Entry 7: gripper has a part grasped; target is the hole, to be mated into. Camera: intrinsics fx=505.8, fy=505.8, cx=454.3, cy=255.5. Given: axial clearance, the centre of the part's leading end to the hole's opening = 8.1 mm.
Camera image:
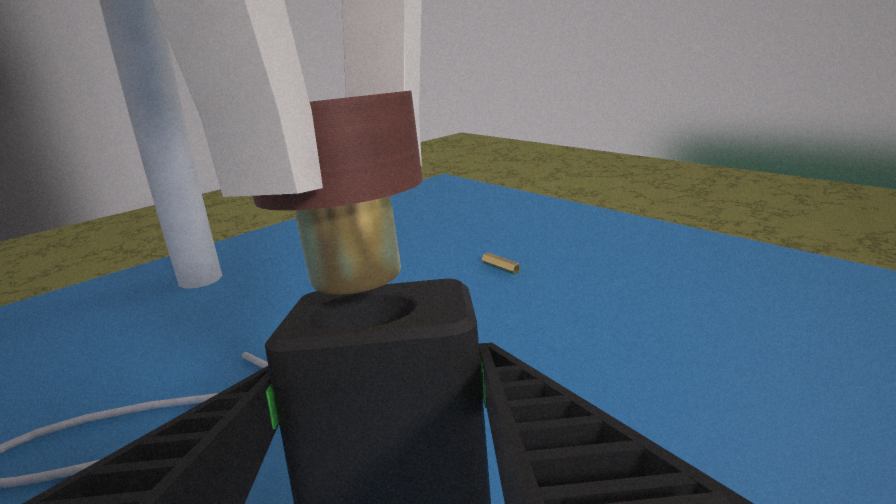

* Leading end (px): (356, 277)
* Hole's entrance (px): (362, 309)
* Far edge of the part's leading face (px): (354, 264)
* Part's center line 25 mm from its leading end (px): (342, 198)
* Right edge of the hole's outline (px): (414, 301)
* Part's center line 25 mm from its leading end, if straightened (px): (345, 197)
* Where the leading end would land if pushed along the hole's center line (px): (359, 301)
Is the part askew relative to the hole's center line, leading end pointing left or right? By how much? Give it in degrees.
2° right
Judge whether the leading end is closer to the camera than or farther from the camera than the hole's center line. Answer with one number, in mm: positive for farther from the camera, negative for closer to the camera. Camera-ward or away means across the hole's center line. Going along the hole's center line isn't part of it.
8
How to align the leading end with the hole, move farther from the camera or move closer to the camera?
Closer
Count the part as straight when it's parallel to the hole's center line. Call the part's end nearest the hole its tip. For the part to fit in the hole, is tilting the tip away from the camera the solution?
No
